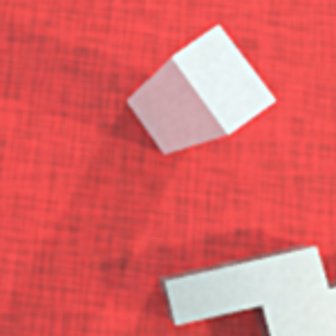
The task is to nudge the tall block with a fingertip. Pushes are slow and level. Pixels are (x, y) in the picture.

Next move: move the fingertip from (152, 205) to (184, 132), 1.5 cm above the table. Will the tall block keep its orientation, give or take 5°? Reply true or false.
false
